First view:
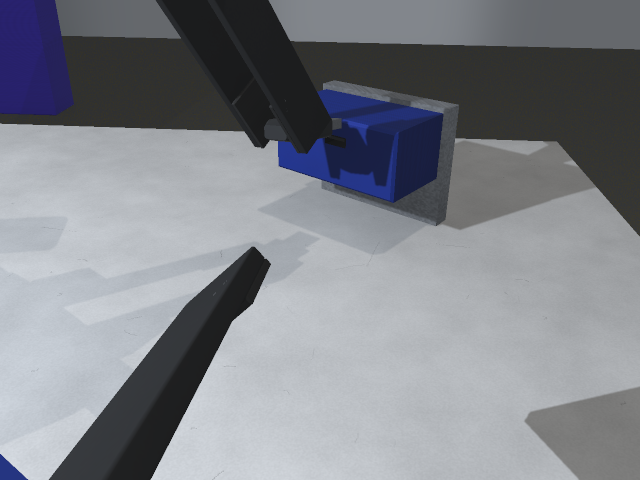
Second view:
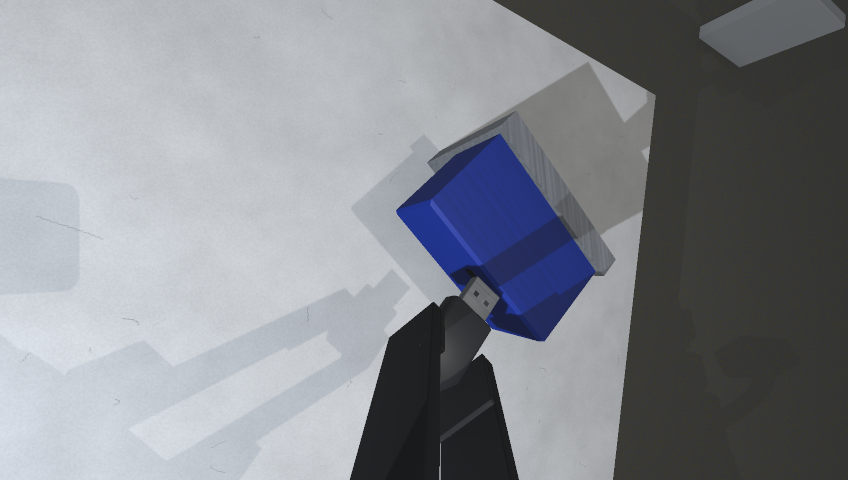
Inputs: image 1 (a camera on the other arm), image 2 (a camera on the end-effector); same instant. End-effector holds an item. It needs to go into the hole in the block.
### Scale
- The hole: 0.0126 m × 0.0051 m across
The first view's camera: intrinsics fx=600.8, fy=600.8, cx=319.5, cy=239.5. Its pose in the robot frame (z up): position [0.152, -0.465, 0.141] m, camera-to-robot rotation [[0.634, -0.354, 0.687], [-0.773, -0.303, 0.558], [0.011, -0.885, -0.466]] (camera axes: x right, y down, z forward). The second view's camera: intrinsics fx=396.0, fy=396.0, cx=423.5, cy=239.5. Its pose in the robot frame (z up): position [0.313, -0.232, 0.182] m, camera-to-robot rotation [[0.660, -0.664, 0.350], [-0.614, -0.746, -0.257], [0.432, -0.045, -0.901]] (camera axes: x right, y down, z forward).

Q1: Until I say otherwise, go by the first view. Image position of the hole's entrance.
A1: [335, 140]

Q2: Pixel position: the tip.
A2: [331, 122]

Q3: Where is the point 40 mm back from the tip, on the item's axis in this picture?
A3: [275, 132]

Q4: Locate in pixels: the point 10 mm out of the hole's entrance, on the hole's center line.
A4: [322, 145]

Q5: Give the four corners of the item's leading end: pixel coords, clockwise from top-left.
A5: [320, 116], [341, 118], [341, 128], [320, 126]

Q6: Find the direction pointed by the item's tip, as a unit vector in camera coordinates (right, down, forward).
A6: [0.59, -0.25, 0.77]

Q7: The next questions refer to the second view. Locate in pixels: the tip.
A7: [485, 287]

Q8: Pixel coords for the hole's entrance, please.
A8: [477, 280]

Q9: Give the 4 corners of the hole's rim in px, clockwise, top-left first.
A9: [464, 269], [471, 269], [489, 292], [482, 291]

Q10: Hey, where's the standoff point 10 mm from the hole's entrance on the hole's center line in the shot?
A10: [461, 298]

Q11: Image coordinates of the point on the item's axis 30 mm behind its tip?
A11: [441, 353]

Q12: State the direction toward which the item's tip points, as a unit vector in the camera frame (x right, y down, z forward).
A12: [0.57, -0.69, 0.45]

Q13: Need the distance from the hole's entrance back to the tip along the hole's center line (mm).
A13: 3.2 mm

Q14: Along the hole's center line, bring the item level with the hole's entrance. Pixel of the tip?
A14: [490, 281]

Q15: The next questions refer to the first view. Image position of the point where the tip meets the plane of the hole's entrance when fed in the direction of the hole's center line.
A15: [335, 121]

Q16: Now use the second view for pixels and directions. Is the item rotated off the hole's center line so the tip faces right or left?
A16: Left

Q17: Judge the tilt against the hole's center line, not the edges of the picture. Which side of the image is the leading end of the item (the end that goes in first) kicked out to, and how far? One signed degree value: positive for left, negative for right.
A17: 6°

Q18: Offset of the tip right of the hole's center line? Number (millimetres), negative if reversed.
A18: +4.1

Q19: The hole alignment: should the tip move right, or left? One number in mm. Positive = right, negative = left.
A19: -4.1

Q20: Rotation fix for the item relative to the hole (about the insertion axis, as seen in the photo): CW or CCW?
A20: CW

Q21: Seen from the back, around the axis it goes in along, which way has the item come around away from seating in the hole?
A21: Counterclockwise

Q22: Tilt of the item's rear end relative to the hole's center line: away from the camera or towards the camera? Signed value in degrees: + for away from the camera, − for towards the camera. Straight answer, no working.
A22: -5

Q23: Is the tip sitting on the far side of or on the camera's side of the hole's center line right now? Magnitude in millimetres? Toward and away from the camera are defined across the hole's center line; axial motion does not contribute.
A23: Camera's side, 8.6 mm

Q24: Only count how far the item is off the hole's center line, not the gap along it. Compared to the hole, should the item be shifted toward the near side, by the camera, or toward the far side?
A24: Toward the far side, 8.6 mm.

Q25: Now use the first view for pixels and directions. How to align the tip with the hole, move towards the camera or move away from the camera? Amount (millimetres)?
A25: Away, 4.2 mm
